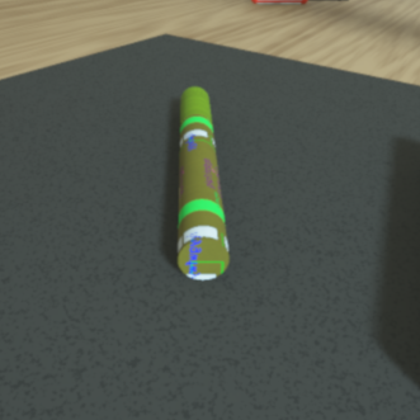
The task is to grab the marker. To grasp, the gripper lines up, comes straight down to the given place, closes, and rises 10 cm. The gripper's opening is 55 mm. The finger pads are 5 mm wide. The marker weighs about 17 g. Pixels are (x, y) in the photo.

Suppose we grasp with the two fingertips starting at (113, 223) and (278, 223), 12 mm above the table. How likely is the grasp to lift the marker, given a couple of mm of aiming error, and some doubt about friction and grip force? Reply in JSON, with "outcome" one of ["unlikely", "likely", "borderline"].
{"outcome": "borderline"}
